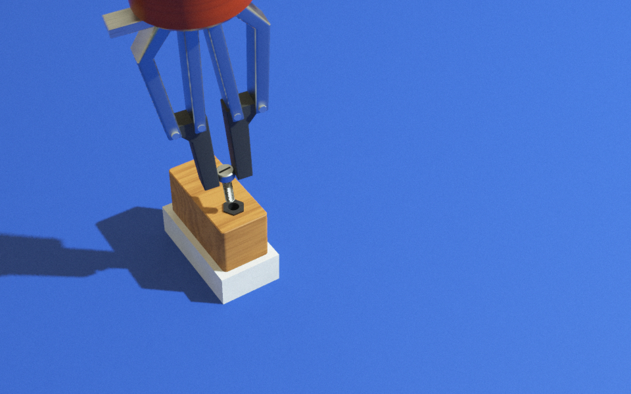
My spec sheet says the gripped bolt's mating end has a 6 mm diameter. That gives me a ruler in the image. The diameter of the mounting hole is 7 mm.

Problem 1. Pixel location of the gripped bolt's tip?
(230, 199)
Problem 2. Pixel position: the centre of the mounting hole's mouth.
(233, 206)
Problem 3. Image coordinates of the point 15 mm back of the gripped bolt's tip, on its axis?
(226, 182)
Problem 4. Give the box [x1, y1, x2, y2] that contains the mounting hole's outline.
[228, 202, 239, 210]
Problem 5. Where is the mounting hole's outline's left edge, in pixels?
(228, 206)
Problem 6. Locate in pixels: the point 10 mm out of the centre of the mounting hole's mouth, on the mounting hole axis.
(233, 194)
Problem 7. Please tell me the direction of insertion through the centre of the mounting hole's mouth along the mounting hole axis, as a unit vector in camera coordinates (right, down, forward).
[-0.02, 0.74, 0.67]
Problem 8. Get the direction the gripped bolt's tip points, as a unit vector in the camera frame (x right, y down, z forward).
[0.07, 0.70, 0.71]
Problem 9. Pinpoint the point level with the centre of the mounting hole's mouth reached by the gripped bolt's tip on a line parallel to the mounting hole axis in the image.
(230, 210)
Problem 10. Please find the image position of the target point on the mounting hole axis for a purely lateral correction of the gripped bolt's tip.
(233, 195)
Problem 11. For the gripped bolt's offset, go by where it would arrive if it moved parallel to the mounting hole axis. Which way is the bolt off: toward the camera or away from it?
Toward the camera, 4 mm.
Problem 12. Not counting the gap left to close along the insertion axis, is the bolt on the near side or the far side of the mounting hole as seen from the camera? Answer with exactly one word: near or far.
near
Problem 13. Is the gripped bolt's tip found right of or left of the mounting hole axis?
Left
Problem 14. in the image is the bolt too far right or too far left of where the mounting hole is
too far left
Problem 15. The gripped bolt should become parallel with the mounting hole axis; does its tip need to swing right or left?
Left
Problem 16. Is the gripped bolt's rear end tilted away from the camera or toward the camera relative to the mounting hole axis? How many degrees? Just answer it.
2° toward
